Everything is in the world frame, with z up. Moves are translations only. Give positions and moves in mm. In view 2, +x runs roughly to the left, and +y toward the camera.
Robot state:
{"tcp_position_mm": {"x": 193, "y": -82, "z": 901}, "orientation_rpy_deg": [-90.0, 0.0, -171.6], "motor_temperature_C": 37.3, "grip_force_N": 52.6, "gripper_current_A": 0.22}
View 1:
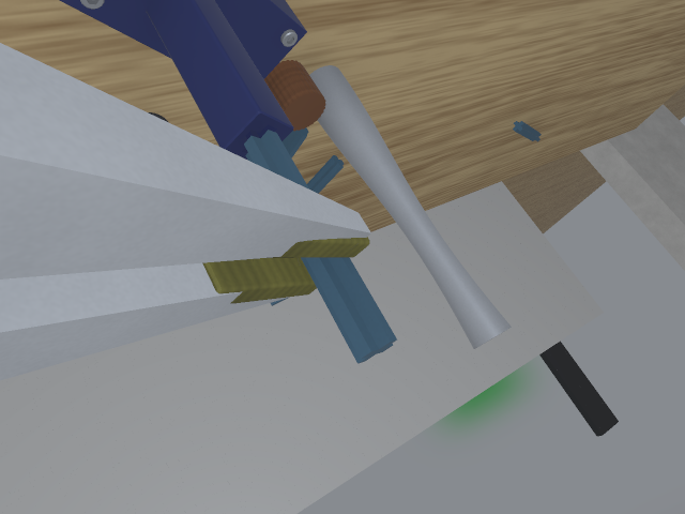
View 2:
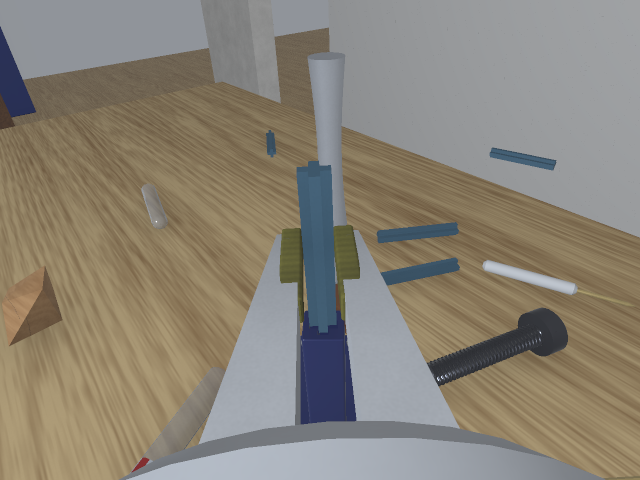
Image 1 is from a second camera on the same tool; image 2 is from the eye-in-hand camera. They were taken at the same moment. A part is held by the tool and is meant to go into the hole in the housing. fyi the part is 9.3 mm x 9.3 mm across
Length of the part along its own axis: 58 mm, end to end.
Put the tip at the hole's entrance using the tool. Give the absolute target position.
{"x": 193, "y": -83, "z": 899}
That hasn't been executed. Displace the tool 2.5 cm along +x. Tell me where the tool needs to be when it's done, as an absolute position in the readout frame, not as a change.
{"x": 218, "y": -82, "z": 901}
